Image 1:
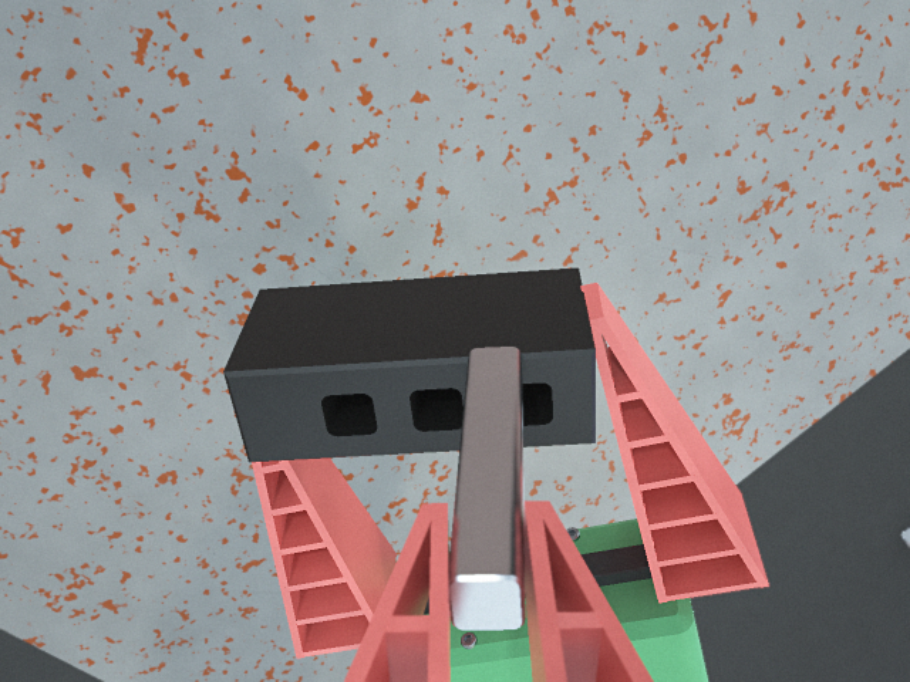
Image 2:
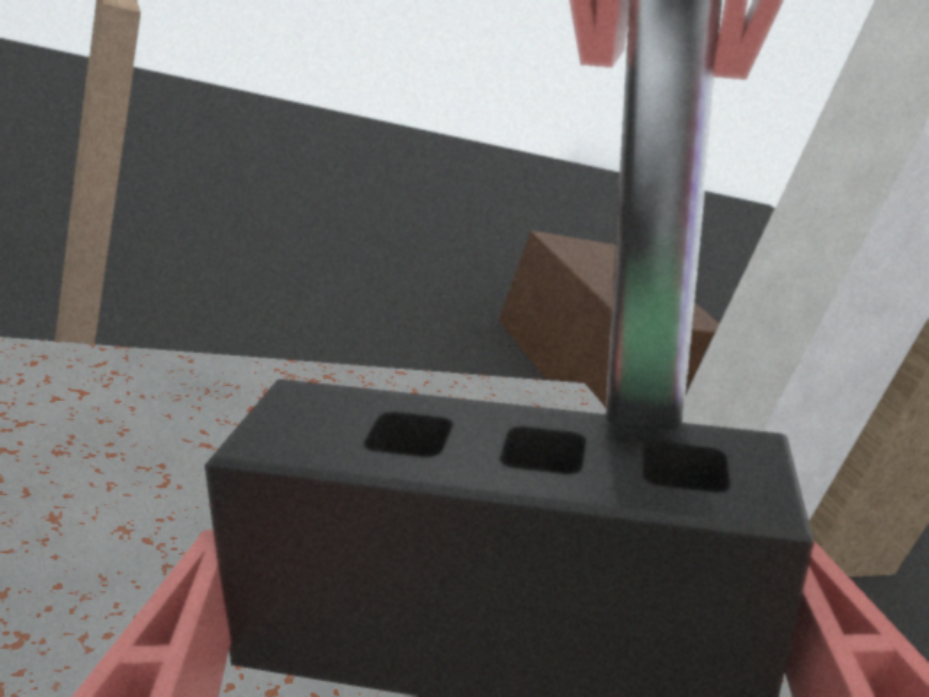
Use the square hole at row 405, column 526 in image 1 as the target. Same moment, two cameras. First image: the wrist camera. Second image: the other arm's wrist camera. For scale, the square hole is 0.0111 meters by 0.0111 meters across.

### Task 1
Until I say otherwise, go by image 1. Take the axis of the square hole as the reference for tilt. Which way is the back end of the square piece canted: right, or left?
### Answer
It's canted left.

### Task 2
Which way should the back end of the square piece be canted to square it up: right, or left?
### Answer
It should be canted right.

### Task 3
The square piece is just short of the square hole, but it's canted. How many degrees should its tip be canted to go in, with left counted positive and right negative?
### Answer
+2.0°

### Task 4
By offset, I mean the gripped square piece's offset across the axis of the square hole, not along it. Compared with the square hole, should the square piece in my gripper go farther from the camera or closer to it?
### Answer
It should go farther from the camera.

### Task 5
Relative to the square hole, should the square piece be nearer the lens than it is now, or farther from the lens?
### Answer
Farther

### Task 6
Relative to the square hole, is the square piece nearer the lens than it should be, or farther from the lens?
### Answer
Nearer

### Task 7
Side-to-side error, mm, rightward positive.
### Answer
-5.9 mm

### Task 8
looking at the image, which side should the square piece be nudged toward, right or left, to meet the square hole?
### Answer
right

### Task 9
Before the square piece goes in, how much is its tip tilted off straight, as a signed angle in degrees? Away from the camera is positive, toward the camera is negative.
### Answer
+2.7°

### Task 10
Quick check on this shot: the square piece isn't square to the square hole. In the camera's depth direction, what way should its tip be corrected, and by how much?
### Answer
Toward the camera, 2.7°

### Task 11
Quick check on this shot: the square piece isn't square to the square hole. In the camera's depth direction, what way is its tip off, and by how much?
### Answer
Away from the camera, 2.7°

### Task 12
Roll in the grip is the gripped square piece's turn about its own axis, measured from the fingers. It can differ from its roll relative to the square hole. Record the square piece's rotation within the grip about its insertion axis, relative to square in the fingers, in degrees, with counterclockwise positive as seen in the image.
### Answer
+4.1°

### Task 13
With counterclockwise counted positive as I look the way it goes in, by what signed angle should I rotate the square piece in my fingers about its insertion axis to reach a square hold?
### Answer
-4.1°
